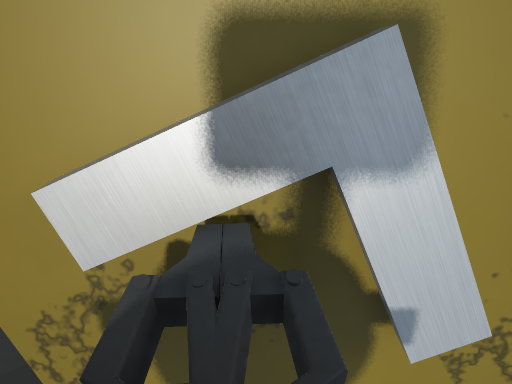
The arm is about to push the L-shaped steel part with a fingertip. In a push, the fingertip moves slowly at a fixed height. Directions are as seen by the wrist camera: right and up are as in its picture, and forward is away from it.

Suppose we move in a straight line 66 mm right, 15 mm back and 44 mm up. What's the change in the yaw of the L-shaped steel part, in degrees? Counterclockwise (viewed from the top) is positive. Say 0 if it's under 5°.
0
